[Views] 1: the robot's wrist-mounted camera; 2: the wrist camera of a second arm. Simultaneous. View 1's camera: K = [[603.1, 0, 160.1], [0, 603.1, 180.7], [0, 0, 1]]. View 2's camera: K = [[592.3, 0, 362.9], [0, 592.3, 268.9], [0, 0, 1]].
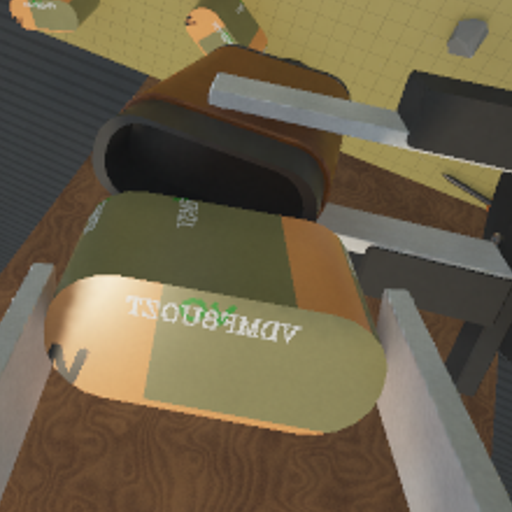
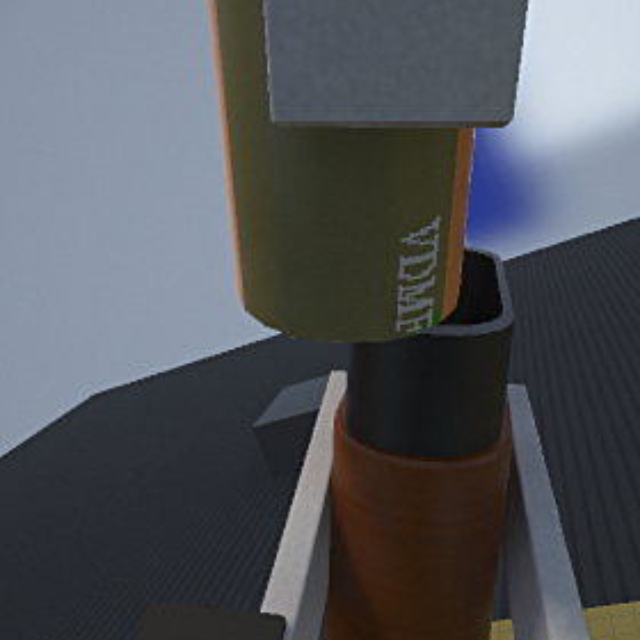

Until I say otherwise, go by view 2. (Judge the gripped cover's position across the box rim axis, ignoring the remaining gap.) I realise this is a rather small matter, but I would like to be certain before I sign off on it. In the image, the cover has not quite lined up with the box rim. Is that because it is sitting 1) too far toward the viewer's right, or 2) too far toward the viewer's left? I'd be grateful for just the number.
2
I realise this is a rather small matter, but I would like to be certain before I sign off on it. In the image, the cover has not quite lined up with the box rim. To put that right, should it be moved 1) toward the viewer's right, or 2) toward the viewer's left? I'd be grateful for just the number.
1
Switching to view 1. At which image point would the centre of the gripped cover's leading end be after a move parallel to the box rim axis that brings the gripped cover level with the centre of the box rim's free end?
(224, 240)
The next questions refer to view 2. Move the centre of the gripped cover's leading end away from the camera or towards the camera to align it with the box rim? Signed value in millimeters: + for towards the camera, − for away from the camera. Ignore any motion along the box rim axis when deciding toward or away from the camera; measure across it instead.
-8.1
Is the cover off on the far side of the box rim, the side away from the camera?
No
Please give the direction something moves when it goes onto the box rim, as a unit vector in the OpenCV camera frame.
[-0.04, 0.97, 0.25]
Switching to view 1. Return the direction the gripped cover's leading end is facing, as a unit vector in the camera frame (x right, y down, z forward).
[0.10, -0.40, 0.91]
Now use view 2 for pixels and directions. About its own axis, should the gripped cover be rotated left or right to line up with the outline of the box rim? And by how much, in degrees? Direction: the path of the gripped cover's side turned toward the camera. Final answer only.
5.5° left
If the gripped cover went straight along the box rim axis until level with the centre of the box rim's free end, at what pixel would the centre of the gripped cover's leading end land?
(359, 286)
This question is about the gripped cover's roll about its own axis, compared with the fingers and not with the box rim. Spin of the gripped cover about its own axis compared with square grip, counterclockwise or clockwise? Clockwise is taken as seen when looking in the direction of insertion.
Clockwise
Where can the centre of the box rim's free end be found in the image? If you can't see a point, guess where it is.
(437, 276)
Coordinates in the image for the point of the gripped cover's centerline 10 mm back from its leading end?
(362, 160)
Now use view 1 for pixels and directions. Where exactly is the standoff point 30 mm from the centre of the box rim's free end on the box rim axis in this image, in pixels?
(153, 243)
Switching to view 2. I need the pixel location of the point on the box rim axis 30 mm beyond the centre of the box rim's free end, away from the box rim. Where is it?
(452, 76)
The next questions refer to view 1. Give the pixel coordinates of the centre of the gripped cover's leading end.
(214, 257)
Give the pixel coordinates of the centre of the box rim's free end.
(199, 185)
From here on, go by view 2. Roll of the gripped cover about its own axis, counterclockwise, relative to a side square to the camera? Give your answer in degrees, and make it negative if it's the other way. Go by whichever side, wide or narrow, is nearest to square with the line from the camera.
-4.8
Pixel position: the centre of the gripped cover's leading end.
(361, 228)
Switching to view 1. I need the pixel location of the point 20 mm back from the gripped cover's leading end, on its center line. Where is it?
(213, 313)
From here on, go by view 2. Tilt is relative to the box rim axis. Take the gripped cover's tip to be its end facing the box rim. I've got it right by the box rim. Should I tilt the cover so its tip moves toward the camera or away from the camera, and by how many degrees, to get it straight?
Tip toward the camera, 13.8°
